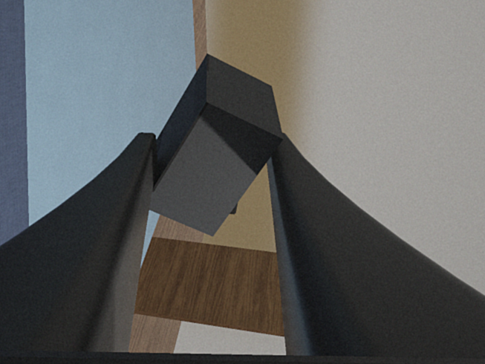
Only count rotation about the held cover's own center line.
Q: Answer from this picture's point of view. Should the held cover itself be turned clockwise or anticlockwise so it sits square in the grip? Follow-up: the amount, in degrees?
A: anticlockwise, 29.3°
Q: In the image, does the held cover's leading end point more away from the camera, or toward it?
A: away
